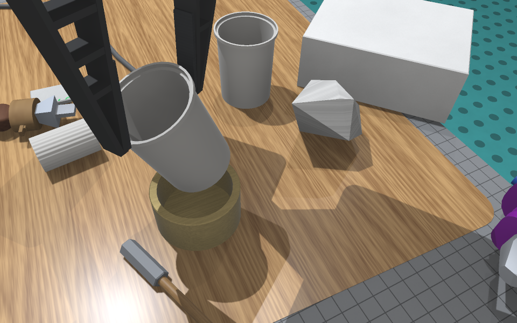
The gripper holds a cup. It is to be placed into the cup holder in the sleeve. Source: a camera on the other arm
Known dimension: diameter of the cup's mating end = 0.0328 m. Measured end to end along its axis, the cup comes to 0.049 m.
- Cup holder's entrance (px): (195, 186)
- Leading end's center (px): (197, 160)
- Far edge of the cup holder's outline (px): (191, 159)
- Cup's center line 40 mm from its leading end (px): (157, 113)
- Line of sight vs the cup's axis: 38°
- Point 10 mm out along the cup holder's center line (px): (193, 173)
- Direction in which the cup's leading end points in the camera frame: [0.27, 0.47, 0.84]
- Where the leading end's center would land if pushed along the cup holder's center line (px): (199, 172)
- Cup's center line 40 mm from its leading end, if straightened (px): (189, 95)
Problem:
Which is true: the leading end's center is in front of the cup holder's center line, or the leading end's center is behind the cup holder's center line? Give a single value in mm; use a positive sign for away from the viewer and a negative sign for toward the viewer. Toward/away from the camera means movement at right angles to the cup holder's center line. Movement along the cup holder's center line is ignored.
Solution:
8.7
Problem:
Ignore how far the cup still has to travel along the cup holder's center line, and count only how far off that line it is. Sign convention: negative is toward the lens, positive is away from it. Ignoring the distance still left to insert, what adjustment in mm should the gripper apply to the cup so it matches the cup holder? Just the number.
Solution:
-8.7
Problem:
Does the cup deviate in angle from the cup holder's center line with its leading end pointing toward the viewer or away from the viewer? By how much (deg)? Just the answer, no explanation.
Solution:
Away, 9°
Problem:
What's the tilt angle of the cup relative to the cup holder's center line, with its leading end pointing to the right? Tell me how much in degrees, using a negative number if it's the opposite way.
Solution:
20
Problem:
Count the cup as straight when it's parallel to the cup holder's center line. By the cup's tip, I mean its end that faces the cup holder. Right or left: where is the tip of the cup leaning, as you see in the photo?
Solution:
right
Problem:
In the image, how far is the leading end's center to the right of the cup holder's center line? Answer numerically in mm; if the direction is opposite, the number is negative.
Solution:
3.0
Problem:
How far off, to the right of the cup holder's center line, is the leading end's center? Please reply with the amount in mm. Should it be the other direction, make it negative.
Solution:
3.0
